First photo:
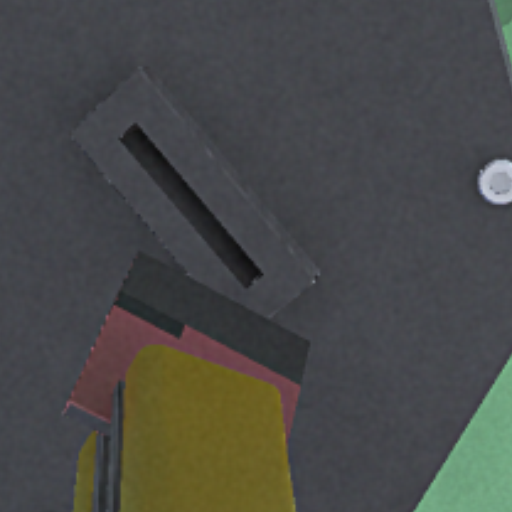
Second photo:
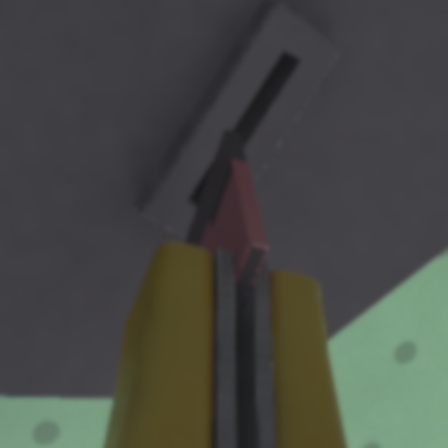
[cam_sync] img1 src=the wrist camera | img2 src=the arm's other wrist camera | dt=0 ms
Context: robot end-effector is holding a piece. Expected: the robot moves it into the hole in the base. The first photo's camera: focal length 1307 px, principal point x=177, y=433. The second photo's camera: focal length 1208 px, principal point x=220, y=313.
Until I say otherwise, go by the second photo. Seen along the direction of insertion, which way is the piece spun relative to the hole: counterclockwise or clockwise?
It's spun counterclockwise.

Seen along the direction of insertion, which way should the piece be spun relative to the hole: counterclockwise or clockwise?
It should be spun clockwise.

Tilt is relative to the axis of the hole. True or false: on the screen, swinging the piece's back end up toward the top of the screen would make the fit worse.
False

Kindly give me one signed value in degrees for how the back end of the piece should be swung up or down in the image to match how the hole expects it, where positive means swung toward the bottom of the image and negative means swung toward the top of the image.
-5°

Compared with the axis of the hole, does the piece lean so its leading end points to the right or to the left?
Right

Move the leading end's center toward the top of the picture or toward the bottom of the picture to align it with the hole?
Up

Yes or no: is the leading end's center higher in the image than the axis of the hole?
No

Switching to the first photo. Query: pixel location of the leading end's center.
x=222, y=301

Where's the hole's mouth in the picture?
x=191, y=206

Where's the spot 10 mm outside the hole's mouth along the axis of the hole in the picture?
x=172, y=221

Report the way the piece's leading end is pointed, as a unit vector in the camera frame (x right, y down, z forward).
[0.20, -0.60, 0.78]

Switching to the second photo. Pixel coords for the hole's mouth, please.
x=243, y=131

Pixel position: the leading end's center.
x=203, y=209

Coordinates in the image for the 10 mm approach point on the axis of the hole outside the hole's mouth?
x=271, y=153

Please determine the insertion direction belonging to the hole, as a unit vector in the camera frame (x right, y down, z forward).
[-0.36, -0.41, 0.84]

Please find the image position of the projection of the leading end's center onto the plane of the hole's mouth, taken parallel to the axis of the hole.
x=185, y=191

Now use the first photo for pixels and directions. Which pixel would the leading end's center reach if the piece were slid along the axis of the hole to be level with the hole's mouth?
x=234, y=287

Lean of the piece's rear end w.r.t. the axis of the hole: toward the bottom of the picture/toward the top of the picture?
Down

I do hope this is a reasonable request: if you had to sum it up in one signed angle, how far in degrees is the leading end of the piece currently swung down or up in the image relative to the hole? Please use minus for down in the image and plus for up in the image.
+17°
